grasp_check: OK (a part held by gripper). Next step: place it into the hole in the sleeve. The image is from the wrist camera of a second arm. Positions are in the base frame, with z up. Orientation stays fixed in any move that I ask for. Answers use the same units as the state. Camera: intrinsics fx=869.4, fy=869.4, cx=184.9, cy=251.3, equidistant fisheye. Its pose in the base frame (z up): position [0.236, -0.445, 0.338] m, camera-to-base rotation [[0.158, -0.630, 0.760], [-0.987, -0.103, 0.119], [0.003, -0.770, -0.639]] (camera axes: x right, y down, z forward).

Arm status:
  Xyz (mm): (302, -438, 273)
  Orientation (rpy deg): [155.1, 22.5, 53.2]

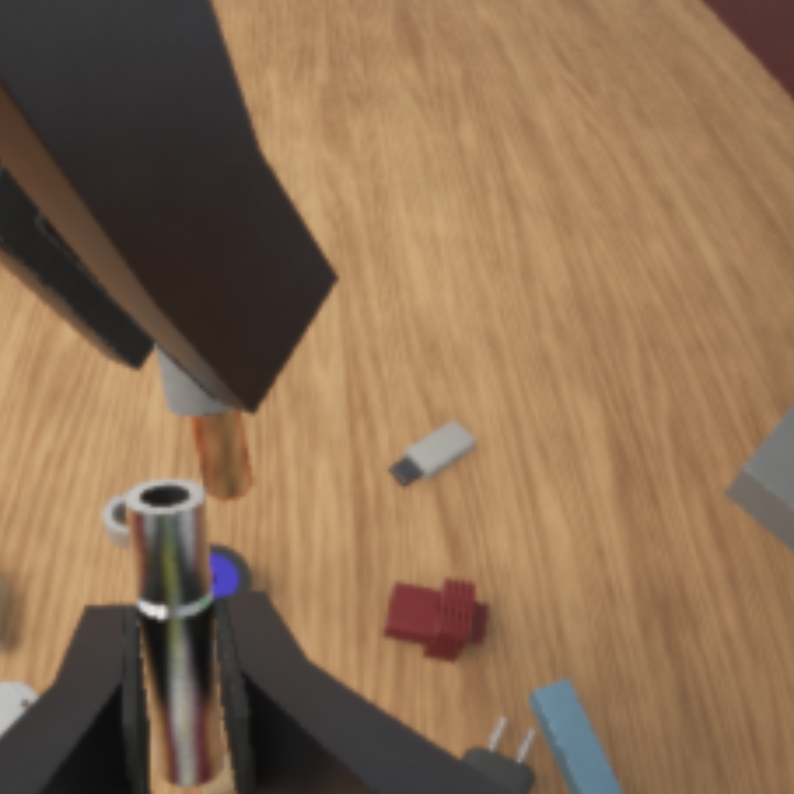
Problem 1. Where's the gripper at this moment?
(302, -438, 273)
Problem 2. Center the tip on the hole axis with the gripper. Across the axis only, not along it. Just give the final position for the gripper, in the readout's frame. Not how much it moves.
(302, -431, 272)
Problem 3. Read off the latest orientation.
[155.1, 22.5, 53.2]
